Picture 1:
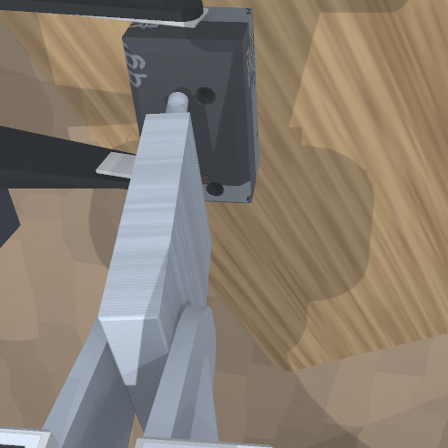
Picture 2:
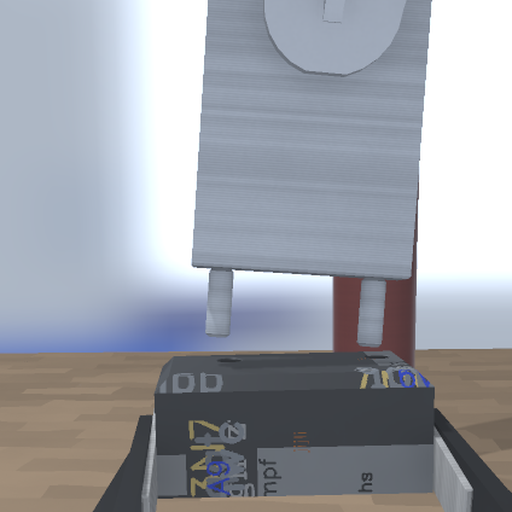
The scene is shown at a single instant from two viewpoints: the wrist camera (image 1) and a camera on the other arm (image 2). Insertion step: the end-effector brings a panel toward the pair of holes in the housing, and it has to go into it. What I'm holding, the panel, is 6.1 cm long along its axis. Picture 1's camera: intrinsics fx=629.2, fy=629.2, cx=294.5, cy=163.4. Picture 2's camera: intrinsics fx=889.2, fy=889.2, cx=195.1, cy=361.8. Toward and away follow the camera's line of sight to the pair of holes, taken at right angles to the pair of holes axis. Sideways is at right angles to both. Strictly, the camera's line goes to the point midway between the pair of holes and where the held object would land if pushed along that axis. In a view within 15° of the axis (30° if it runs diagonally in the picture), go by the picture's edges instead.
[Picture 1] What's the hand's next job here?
Tilt the panel's back end 7° left and 3° to the near side, pivoting on its leading end. Move the panel 5 mm right. Then push it straight in.
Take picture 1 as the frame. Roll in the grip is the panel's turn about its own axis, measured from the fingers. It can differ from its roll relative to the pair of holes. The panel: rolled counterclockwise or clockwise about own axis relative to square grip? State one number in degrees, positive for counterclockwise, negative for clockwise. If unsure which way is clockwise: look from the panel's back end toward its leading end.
1
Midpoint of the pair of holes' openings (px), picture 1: (210, 145)
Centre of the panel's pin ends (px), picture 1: (187, 146)
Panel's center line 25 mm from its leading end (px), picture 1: (175, 224)
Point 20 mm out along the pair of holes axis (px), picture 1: (193, 198)
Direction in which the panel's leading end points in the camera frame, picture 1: [-0.03, -0.66, 0.75]
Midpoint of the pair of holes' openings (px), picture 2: (303, 358)
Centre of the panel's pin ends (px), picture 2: (293, 341)
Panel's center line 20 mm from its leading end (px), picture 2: (301, 228)
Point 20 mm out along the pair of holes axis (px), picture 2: (302, 248)
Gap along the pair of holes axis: 4 mm
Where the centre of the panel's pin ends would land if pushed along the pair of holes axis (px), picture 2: (293, 362)
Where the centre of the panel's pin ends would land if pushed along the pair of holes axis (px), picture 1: (190, 137)
